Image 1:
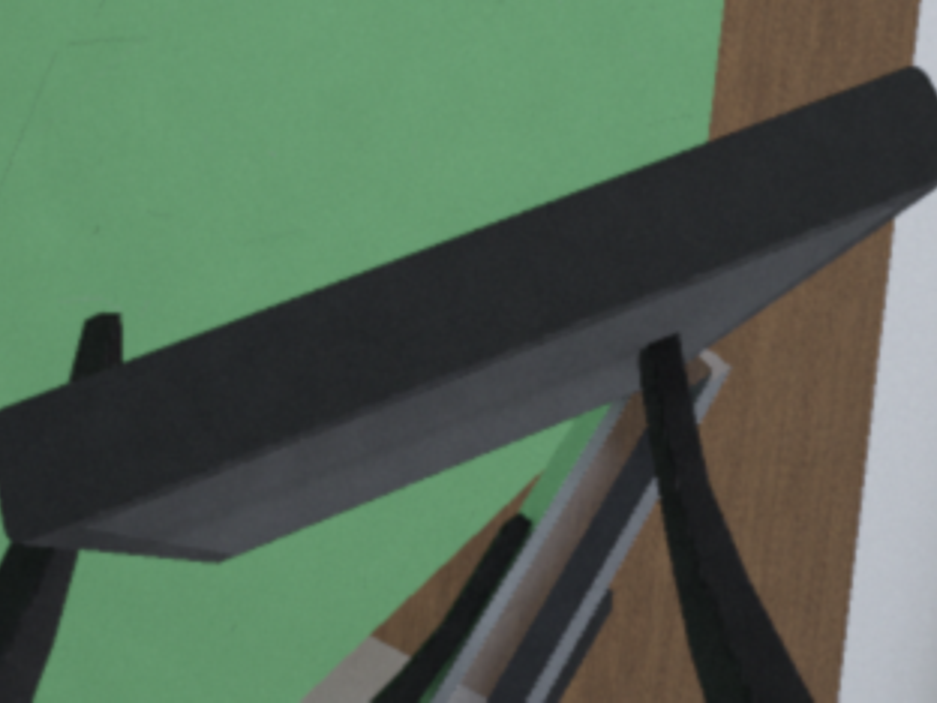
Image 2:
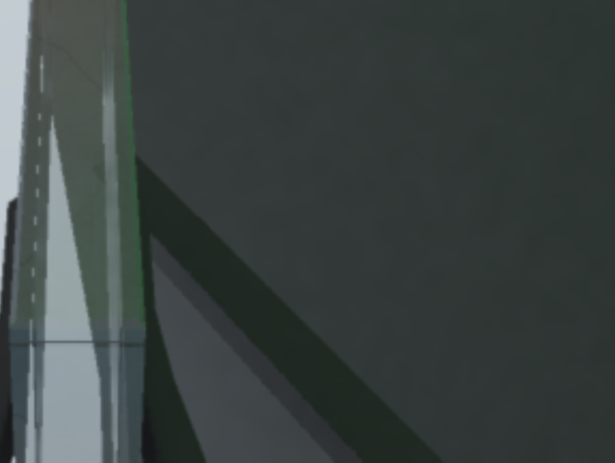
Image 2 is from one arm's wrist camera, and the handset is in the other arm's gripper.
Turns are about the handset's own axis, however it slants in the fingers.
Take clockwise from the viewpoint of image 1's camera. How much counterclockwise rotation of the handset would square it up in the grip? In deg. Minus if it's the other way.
-21
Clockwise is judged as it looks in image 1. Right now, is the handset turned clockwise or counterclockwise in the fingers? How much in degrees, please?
Counterclockwise, 21°
